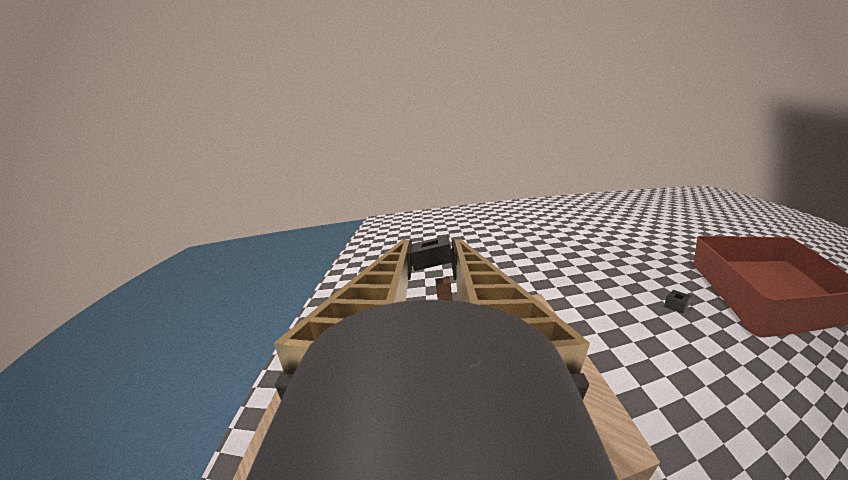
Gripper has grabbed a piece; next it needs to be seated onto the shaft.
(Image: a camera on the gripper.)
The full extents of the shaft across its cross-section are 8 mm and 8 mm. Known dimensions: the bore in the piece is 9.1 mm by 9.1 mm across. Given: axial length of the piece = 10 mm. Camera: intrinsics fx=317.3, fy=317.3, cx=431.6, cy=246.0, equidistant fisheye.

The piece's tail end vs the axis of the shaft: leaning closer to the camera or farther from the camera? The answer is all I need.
farther
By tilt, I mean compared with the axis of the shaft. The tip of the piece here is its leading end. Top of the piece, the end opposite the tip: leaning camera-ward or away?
Away
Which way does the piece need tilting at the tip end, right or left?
Left
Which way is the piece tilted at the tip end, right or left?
Right
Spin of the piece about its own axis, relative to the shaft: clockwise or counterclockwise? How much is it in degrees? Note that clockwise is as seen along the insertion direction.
clockwise, 2.2 degrees
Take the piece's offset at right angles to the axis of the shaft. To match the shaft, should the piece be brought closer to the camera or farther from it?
Closer
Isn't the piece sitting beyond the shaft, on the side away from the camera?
Yes
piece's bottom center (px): x=434, y=260
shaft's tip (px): x=442, y=280
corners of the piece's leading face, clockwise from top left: x=416, y=259, x=452, y=251, x=454, y=262, x=414, y=271
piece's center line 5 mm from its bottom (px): x=432, y=252
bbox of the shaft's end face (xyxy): [435, 276, 450, 284]
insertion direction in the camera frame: [0.11, 0.95, 0.30]
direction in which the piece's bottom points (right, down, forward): [0.24, 0.94, 0.24]
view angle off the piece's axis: 73.8 degrees
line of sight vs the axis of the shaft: 65.9 degrees
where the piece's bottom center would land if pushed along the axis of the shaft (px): x=436, y=278
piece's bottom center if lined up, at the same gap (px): x=440, y=263
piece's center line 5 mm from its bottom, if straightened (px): x=433, y=252
